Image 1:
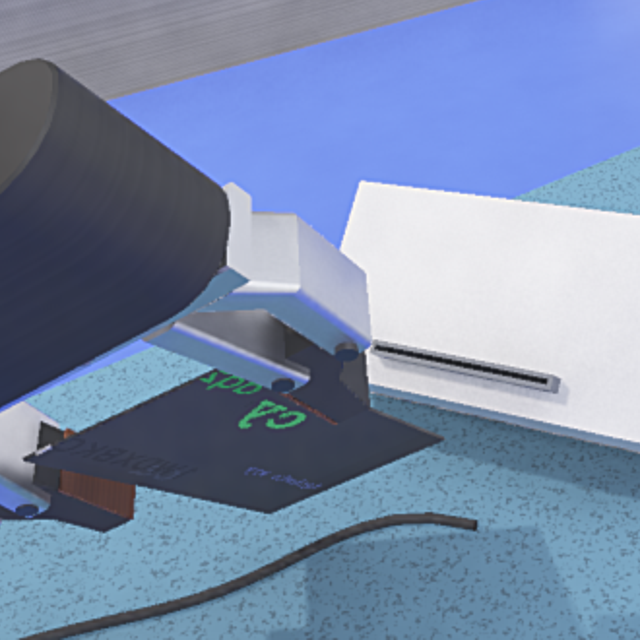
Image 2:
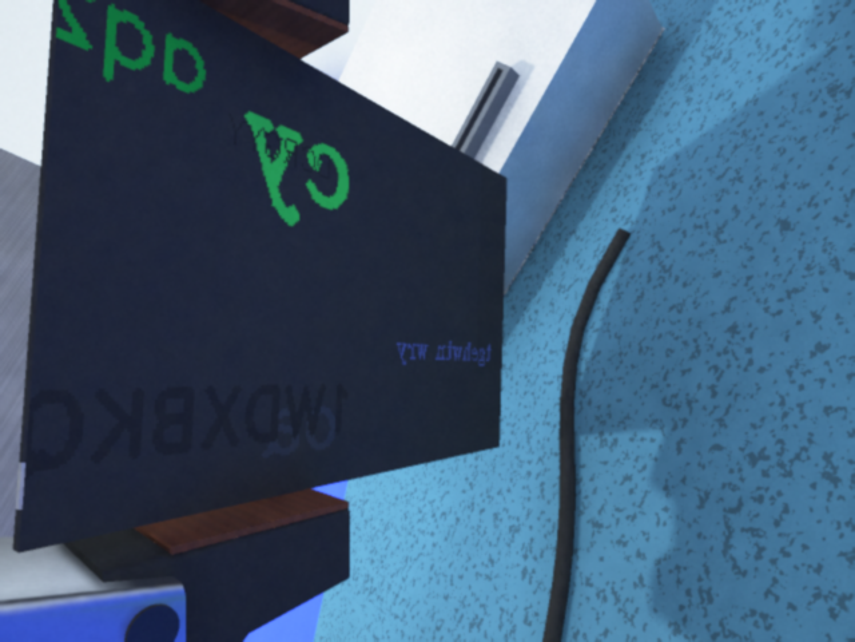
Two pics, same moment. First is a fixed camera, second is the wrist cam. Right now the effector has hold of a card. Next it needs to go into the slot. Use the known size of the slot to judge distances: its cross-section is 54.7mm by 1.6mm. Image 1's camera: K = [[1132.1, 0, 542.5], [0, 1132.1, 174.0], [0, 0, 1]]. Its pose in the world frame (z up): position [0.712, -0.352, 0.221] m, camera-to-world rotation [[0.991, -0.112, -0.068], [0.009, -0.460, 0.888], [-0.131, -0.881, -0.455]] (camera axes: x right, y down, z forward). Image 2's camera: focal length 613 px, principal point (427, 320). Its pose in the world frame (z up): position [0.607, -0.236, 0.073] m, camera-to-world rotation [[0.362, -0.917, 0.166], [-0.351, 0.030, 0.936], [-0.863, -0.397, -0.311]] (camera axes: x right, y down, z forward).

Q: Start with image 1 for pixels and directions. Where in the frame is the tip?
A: (355, 476)
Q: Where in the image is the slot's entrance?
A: (457, 363)
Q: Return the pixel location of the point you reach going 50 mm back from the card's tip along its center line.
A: (239, 442)
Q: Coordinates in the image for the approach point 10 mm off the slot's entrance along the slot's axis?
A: (440, 356)
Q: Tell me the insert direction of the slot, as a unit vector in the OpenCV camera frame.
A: [0.39, 0.34, 0.85]
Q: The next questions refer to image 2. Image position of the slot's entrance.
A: (441, 178)
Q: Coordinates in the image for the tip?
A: (502, 310)
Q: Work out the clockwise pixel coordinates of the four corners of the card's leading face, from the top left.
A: (503, 185), (507, 184), (500, 439), (496, 439)
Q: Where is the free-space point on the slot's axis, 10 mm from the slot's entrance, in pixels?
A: (418, 167)
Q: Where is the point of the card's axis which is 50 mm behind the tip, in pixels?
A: (329, 280)
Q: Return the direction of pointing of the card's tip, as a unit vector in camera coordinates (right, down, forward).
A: [0.56, 0.07, 0.83]
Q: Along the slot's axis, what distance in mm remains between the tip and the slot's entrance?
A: 10.1 mm
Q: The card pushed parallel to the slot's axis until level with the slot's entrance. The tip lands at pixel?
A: (522, 313)
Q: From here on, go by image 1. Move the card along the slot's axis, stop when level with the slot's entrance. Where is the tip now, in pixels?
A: (375, 480)
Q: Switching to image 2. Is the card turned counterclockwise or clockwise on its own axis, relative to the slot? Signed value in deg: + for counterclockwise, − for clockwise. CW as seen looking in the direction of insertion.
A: 33
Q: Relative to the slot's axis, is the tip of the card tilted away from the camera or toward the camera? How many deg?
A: toward, 2 deg
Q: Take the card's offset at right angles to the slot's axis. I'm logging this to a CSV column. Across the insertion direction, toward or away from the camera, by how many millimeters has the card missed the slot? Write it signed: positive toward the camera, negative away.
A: 30.7
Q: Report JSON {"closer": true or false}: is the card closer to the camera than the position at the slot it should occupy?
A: {"closer": true}
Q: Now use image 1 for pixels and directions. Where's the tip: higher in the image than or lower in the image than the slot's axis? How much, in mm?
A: lower, 35.9 mm
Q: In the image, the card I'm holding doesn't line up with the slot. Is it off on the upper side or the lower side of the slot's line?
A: lower
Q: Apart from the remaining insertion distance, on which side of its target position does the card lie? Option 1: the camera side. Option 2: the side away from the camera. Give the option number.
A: 2
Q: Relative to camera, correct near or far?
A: Near
